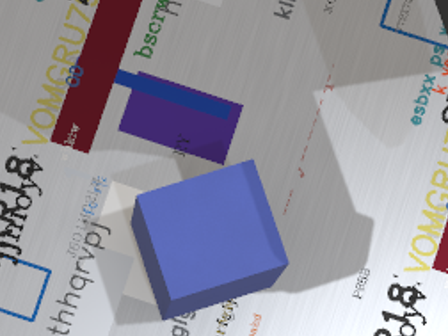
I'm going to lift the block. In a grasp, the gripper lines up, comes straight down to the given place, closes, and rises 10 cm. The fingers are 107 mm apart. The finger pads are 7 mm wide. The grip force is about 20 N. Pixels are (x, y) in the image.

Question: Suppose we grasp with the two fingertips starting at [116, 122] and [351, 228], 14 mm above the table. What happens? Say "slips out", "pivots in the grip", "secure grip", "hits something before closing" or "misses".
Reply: slips out
